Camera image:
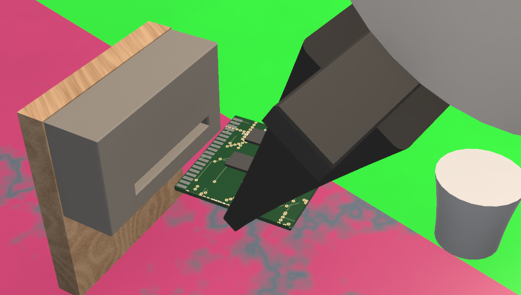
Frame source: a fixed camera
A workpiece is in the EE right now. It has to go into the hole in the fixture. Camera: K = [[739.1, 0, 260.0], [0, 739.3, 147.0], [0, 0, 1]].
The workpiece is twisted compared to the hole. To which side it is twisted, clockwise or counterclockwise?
Counterclockwise
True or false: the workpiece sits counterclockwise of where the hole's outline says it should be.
True.
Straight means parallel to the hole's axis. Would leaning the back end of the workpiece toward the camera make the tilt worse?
No
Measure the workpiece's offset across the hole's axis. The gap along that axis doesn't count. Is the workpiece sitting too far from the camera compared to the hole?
Yes
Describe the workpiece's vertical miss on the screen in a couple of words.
Too far up
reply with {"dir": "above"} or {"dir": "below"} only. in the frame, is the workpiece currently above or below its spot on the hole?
{"dir": "above"}
